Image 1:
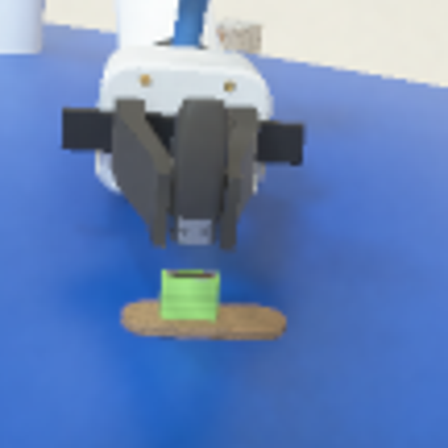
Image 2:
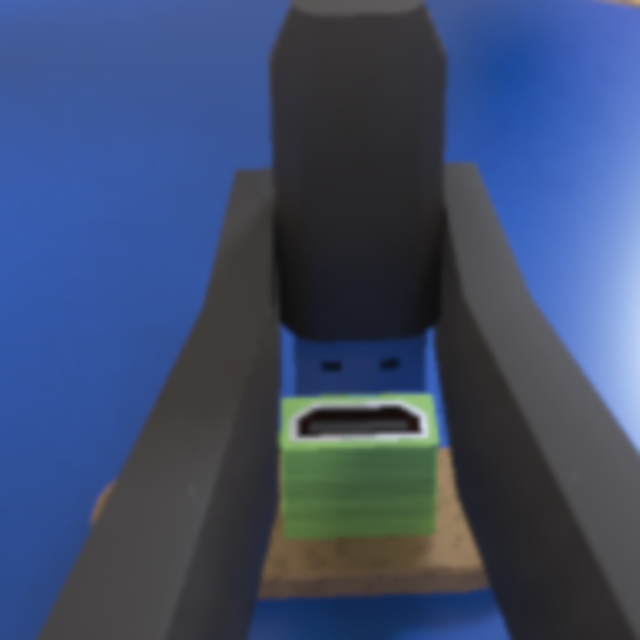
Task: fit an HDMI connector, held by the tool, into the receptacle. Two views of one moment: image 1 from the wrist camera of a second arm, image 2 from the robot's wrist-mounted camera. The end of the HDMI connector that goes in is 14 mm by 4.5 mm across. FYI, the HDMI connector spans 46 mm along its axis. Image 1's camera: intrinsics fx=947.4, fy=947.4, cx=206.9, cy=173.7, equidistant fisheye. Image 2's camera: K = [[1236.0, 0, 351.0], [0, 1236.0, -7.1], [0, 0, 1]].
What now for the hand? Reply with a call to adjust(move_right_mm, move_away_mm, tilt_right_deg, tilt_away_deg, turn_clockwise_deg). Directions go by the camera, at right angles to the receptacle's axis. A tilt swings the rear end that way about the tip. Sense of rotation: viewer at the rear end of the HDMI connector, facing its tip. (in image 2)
adjust(-0.1, 4.3, 1, 1, 0)

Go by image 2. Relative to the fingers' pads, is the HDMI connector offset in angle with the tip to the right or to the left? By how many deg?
0.0°
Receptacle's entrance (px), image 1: (190, 275)
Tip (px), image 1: (192, 242)
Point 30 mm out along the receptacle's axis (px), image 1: (197, 183)
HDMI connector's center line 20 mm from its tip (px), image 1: (197, 181)
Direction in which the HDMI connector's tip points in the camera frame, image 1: [-0.08, 0.96, 0.26]
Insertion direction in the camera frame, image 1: [-0.08, 0.96, 0.28]
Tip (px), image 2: (359, 382)
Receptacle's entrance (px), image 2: (358, 420)
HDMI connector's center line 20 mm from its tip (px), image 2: (358, 228)
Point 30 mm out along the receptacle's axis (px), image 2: (359, 197)
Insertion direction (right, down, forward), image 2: [0.00, 0.92, 0.39]
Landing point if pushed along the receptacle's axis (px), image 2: (359, 448)
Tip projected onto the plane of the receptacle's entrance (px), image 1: (190, 269)

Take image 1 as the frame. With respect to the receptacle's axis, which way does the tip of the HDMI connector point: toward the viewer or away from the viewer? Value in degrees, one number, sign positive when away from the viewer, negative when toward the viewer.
-1.0
